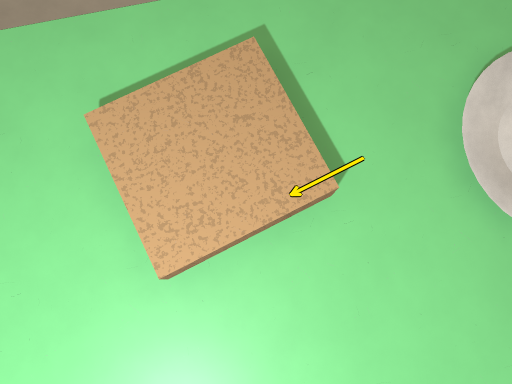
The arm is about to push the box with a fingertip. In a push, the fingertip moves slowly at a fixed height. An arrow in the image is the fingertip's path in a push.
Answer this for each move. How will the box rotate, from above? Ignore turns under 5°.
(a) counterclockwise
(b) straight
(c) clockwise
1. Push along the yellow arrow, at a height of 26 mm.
c
